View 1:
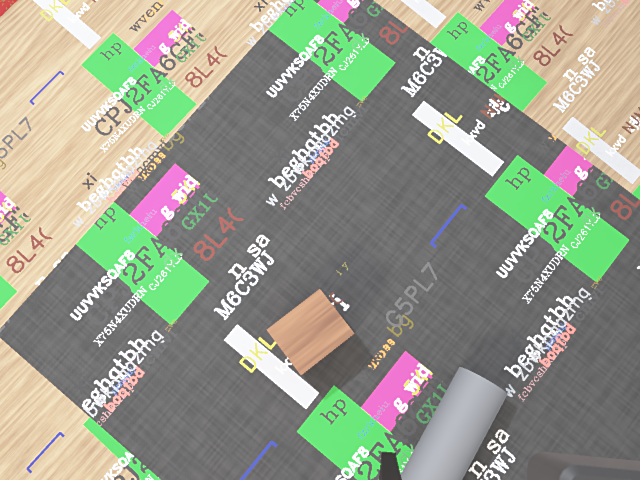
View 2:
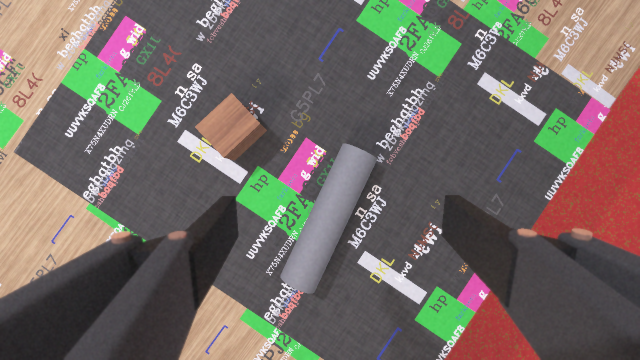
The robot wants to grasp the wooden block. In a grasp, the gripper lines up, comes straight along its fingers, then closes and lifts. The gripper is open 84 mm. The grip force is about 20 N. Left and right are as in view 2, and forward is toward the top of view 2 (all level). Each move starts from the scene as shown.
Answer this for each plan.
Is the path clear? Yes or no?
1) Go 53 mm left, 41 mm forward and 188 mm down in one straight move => No
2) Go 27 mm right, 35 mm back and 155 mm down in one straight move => No
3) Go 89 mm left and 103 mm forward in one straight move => Yes
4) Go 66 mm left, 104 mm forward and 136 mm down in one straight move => Yes
